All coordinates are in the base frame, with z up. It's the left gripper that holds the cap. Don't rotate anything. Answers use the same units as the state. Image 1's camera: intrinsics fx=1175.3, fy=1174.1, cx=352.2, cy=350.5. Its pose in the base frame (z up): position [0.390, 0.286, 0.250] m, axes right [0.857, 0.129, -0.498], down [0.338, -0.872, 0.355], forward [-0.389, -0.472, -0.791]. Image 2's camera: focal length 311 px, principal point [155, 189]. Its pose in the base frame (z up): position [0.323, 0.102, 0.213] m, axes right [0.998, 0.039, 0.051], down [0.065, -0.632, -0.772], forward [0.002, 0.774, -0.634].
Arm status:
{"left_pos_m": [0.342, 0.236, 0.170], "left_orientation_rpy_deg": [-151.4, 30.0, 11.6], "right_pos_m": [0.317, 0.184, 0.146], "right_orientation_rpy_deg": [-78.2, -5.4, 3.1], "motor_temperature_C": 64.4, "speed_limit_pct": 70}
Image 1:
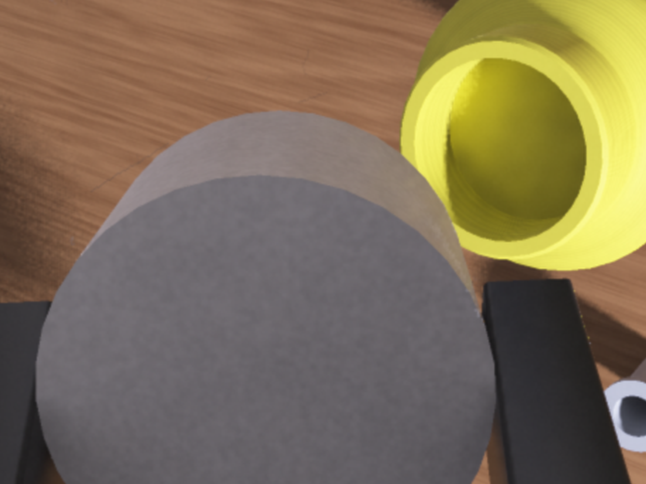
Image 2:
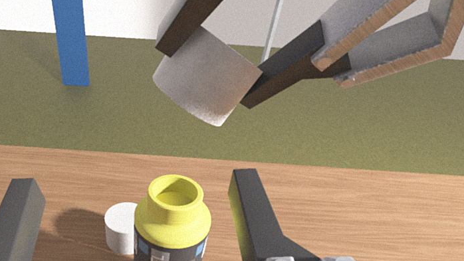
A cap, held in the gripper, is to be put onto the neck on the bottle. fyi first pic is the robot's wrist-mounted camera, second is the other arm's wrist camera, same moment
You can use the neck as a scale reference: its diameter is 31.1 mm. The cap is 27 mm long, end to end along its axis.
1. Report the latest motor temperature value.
64.4 C
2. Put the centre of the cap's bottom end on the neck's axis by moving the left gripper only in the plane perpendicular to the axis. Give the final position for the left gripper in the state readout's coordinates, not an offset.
[0.342, 0.238, 0.170]
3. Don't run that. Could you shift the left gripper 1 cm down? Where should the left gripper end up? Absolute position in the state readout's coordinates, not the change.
[0.342, 0.236, 0.160]
